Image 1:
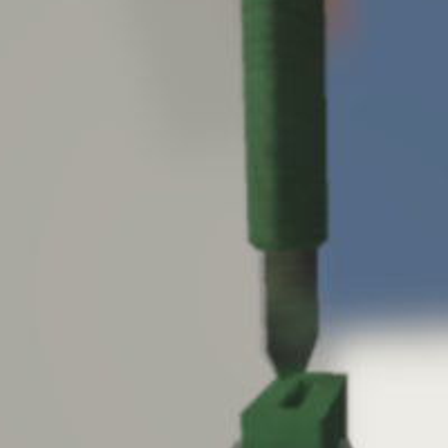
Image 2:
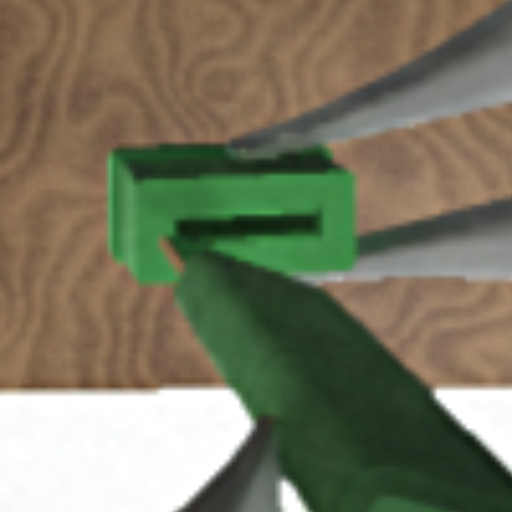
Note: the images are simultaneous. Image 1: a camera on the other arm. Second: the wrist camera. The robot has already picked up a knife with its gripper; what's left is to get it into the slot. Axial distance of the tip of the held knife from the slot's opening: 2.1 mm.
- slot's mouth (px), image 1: (300, 391)
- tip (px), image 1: (292, 375)
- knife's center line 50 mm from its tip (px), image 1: (288, 165)
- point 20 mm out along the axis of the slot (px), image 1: (298, 306)
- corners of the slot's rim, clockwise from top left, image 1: (303, 378), (317, 378), (296, 407), (279, 406)
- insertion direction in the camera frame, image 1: [0.02, 0.99, 0.11]
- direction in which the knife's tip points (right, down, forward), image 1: [0.02, 0.99, 0.11]
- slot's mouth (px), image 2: (248, 227)
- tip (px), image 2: (214, 250)
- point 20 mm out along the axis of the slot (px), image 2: (275, 253)
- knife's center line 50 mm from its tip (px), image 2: (283, 333)
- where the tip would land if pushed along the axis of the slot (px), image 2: (212, 247)
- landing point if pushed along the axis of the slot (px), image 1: (292, 384)
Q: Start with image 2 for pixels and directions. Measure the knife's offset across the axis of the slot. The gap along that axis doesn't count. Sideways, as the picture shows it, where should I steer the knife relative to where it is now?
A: Further right
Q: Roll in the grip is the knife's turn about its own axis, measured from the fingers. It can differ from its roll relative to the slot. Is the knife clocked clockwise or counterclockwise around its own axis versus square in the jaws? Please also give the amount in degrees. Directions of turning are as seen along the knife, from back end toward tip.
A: clockwise, 24.7°
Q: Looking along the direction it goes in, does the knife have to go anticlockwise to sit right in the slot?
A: Yes
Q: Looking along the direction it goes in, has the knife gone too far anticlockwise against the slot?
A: No
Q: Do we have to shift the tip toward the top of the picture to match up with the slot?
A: yes
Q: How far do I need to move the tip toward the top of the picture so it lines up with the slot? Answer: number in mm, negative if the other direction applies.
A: 3.1
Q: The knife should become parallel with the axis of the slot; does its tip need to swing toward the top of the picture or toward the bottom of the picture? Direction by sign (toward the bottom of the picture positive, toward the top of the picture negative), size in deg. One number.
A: 0.0
